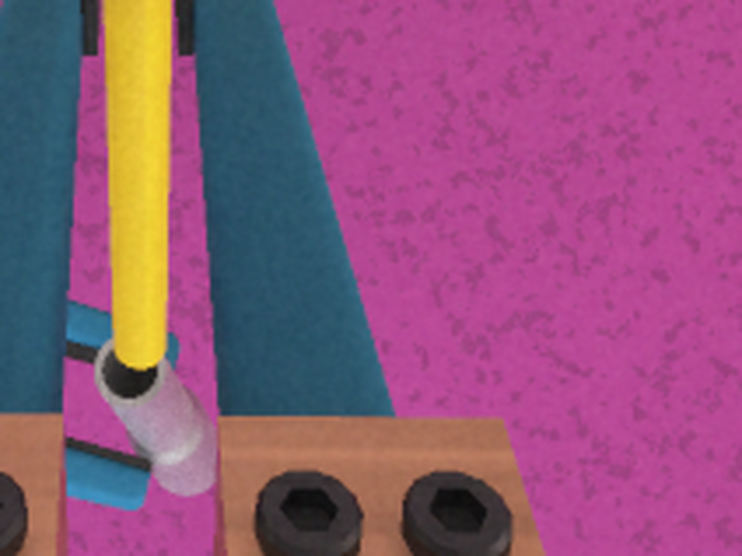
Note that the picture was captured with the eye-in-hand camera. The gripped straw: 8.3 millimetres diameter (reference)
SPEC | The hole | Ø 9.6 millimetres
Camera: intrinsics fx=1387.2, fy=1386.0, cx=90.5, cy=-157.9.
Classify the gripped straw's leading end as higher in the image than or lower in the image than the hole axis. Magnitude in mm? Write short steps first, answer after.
Tip at (139, 344), hole at (129, 369)
Gap along the axis ≈ 18.9 mm
Pushed straight in, it lands at (160, 377)
Its miss has a component of 9.6 px down in the image
Scale that way ≈ 6.17 px/mm
Offset = 9.6 / 6.17 = 1.6 mm
Final answer: 1.6 mm lower
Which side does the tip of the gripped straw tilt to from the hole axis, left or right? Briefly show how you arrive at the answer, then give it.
Tip at (139, 344)
50 mm back along its center line: (138, 140)
If it were straight, that would be at (69, 229)
The difference has a component of 66.2 px right
At about 7.55 px/mm, that's 66.2 / 7.55 = 8.8 mm
Its tail end leans asin(8.8 / 50) = 10° that way, so its tip points left
Final answer: left
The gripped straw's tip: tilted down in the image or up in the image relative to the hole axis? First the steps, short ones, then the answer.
Tip at (139, 344)
50 mm back along its center line: (138, 140)
If it were straight, that would be at (69, 229)
The difference has a component of 89.8 px up in the image
At about 7.3 px/mm, that's 89.8 / 7.3 = 12.3 mm
Its tail end leans asin(12.3 / 50) = 14° that way, so its tip points down in the image
Final answer: down
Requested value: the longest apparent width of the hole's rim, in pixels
59
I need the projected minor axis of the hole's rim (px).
55
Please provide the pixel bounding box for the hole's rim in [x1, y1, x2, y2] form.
[102, 340, 157, 398]
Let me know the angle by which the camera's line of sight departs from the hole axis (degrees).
19
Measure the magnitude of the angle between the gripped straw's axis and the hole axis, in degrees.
18
